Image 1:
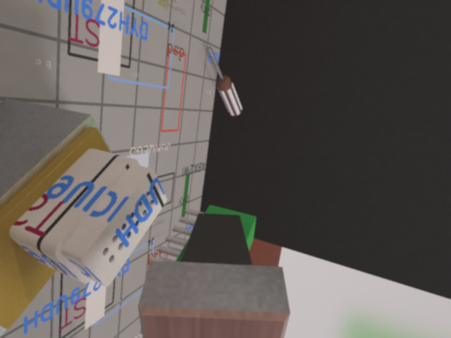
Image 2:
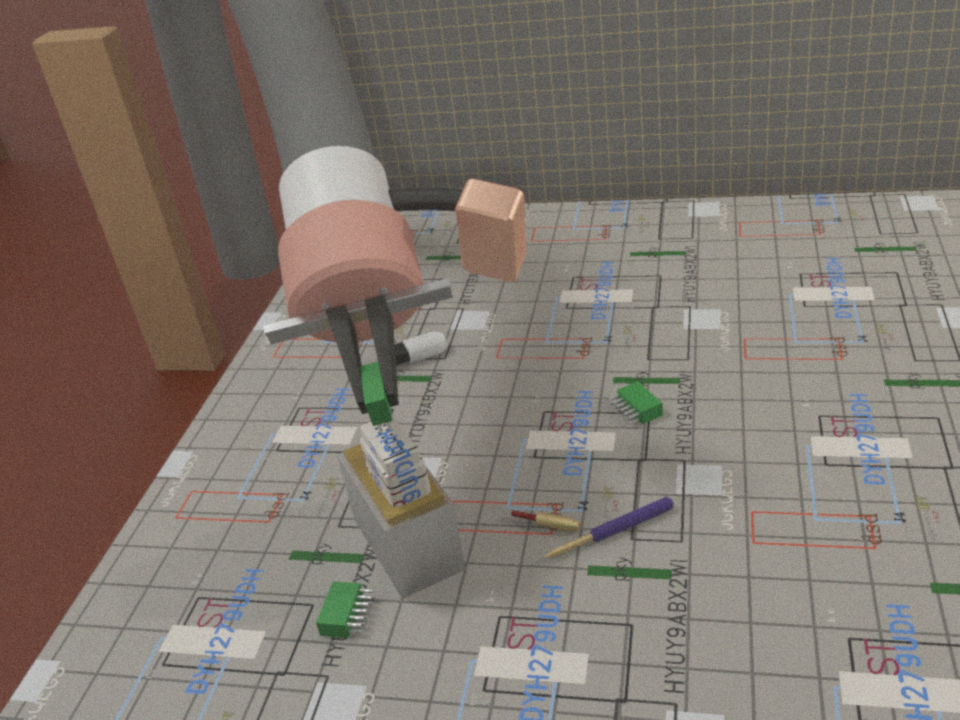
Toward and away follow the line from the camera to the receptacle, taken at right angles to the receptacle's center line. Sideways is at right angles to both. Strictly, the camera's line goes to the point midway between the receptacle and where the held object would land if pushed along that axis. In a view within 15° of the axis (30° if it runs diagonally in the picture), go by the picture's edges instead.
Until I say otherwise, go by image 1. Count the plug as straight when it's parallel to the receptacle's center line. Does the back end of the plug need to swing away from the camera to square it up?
No
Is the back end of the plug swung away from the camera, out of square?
Yes
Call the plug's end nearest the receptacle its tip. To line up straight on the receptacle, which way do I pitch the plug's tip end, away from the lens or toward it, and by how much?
Away from the lens, 8°
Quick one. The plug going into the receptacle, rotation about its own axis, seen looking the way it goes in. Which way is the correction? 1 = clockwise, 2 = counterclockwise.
2
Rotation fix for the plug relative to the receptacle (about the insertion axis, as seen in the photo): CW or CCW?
CCW
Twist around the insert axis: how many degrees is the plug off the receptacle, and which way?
17°, clockwise
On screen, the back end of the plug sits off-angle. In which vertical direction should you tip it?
Down
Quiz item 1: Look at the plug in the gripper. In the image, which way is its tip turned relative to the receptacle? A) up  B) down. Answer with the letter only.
B
